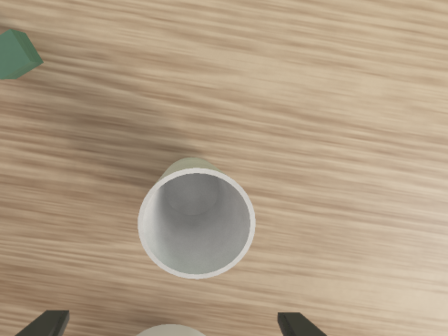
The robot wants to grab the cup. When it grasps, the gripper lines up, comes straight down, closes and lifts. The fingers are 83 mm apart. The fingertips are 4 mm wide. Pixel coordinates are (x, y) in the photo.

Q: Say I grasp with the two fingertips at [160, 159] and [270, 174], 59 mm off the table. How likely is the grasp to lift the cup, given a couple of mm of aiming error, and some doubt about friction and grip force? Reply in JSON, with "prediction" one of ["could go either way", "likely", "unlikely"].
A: {"prediction": "unlikely"}
